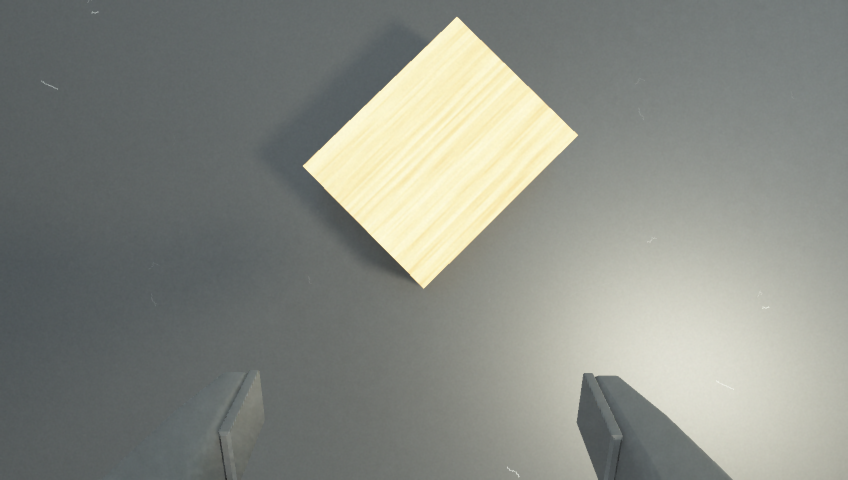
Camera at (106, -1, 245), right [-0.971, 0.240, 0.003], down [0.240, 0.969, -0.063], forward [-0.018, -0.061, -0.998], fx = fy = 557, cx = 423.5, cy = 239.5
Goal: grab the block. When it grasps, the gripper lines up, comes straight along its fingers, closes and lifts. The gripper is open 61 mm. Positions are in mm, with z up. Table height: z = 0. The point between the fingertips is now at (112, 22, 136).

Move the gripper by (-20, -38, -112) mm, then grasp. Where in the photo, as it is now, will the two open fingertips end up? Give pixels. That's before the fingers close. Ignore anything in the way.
(370, 227) and (523, 229)

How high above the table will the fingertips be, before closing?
24 mm

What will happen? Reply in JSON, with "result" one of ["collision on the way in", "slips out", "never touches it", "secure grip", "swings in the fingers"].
{"result": "collision on the way in"}

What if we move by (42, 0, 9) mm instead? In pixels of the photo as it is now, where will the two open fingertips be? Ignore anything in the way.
(12, 464) and (360, 467)

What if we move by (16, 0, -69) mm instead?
(275, 360) and (468, 362)

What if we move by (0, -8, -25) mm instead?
(285, 338) and (540, 340)

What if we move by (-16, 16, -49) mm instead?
(381, 399) and (600, 401)

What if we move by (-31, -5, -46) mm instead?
(416, 312) and (636, 314)

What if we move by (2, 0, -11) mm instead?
(268, 385) and (556, 388)
